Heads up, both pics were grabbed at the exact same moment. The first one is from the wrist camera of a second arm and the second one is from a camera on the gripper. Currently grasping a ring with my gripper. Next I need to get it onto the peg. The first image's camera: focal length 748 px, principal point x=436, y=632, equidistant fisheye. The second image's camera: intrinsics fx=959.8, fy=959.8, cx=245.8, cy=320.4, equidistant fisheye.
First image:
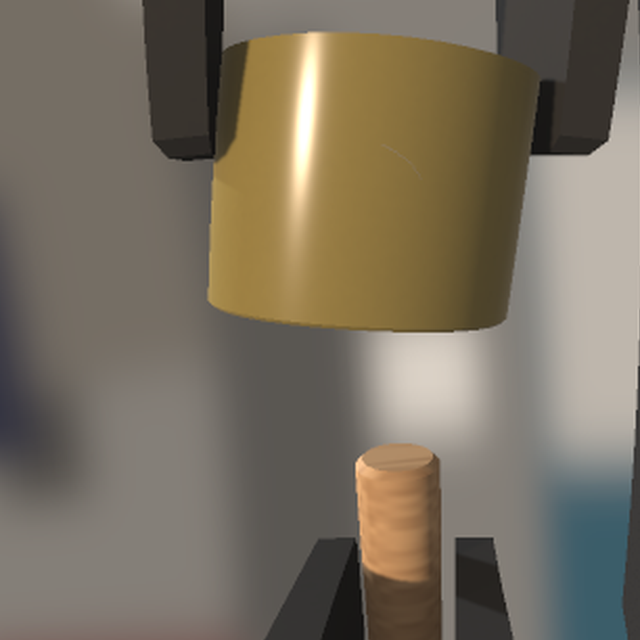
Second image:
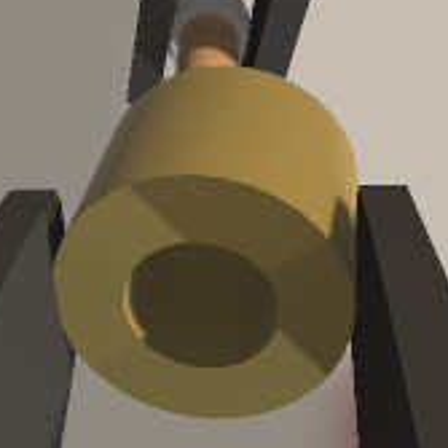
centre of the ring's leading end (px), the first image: x=357, y=302
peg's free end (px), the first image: x=397, y=456
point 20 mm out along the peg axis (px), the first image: x=390, y=246
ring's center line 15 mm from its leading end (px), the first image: x=373, y=135
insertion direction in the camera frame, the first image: [0.01, 0.80, 0.60]
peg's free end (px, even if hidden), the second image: x=205, y=114
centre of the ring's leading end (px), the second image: x=231, y=180
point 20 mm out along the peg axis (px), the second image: x=202, y=198
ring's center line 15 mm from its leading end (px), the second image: x=211, y=263
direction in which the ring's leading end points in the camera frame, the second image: [0.11, -0.62, 0.78]
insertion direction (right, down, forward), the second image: [-0.02, -0.60, 0.80]
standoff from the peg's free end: 15.0 mm
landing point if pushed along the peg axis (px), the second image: x=230, y=120
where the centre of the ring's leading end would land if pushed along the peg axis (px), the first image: x=366, y=456
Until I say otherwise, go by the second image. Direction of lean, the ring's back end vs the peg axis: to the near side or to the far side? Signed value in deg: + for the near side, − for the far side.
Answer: -2
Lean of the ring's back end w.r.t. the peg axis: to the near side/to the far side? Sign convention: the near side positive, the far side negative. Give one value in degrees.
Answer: -2
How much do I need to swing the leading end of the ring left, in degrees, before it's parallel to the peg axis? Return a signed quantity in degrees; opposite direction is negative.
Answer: 7
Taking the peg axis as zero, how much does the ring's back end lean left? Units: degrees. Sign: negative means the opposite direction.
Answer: 7
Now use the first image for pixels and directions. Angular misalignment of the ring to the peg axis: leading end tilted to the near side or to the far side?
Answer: near side
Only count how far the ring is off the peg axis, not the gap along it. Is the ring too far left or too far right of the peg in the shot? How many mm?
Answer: Left, 3.0 mm
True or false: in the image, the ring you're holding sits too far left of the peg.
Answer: True
